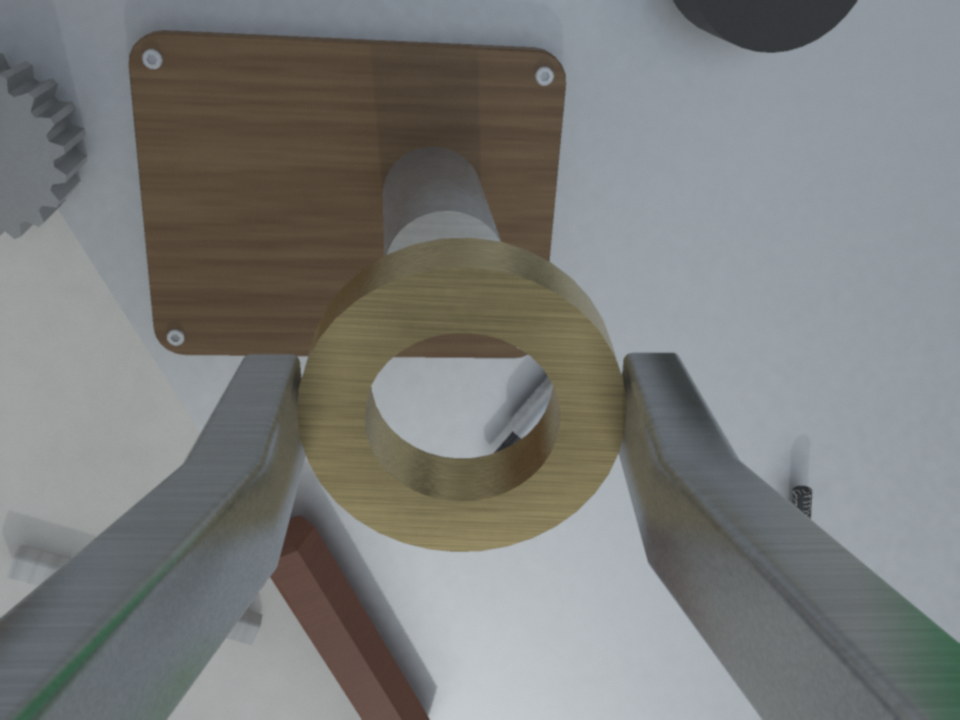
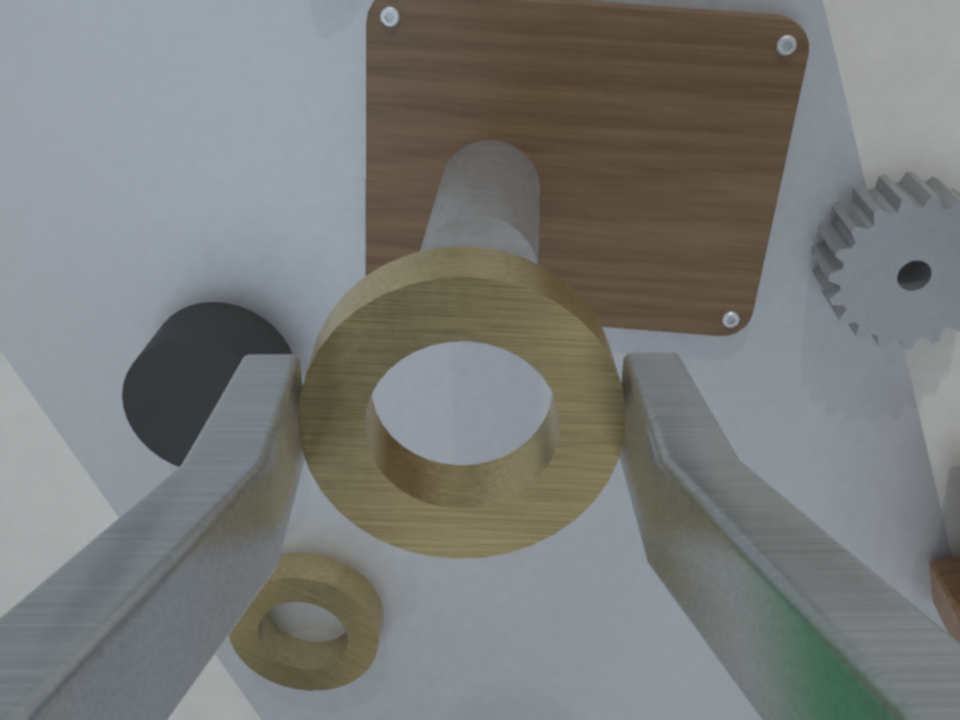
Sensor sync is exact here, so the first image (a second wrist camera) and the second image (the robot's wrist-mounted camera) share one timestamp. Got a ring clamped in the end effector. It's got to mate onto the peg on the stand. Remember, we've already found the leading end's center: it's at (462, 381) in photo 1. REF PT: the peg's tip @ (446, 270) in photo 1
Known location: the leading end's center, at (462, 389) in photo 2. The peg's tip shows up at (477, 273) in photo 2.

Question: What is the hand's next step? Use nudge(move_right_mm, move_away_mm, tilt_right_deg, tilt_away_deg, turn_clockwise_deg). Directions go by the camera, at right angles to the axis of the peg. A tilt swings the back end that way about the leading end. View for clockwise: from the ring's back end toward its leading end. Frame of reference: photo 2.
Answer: nudge(-0.4, 0.9, -4, 2, 0)

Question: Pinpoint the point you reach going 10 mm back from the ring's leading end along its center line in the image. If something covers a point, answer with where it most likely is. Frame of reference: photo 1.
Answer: (462, 414)

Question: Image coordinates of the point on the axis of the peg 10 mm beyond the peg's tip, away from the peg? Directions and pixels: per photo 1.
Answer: (449, 289)

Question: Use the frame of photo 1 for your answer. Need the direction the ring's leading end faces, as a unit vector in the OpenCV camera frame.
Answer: [-0.02, -0.46, 0.89]

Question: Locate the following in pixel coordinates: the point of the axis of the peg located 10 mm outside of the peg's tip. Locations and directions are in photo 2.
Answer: (473, 295)

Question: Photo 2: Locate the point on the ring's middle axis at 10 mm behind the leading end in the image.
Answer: (462, 422)

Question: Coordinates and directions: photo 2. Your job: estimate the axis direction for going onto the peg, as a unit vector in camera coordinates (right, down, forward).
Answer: [0.06, -0.48, 0.88]

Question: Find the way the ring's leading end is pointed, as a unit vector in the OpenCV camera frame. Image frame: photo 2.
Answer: [-0.02, -0.46, 0.89]

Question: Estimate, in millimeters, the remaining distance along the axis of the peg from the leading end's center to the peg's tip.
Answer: 46.2 mm

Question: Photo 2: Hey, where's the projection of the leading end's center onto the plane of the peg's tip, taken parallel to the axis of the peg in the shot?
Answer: (480, 269)

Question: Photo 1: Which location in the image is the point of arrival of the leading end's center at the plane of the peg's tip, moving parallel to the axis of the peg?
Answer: (443, 274)
